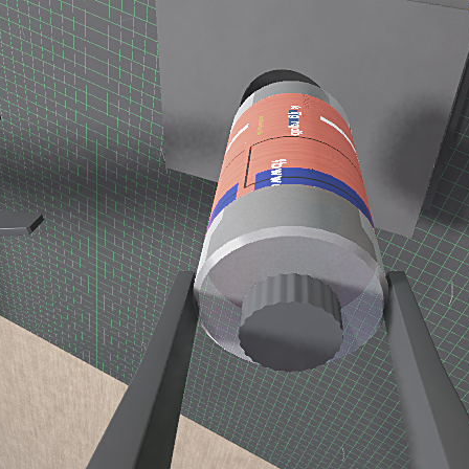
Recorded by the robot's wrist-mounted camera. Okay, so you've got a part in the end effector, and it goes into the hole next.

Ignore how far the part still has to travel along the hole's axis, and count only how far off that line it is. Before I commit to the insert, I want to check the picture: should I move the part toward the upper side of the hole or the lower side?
Move it toward the lower side in the picture.
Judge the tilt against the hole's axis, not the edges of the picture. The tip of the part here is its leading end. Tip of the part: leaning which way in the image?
Left
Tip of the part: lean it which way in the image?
Right
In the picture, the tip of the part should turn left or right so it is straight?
right
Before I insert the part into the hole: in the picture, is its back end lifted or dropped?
Dropped
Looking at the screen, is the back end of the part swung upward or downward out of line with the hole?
downward
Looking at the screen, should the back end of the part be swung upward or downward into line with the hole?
upward
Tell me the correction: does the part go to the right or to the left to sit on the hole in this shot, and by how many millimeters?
To the left, 31.0 millimeters
